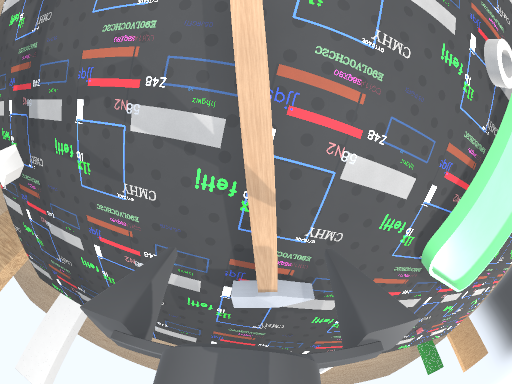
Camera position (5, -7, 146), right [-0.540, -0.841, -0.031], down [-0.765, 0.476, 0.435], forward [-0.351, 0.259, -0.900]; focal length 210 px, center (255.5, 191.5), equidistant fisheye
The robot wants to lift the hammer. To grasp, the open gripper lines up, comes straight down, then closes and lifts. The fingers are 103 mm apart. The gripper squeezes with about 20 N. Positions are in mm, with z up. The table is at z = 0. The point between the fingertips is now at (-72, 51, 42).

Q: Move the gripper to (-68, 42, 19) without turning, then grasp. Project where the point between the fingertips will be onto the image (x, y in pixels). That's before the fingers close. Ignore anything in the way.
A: (258, 223)

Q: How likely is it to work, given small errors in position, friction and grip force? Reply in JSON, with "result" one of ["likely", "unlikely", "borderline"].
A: {"result": "unlikely"}
